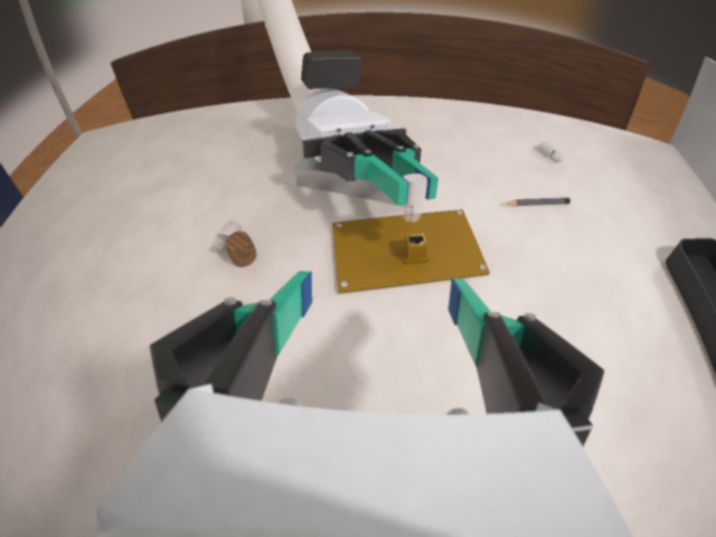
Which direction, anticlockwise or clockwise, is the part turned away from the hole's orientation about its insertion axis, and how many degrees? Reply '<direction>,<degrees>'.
anticlockwise,17.0
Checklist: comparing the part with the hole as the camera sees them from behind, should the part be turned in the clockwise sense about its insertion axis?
Yes
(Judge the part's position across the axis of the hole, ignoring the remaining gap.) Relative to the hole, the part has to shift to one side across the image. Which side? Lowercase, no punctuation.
right
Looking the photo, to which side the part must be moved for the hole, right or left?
Right
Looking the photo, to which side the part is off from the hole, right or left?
Left
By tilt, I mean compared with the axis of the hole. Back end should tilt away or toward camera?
toward
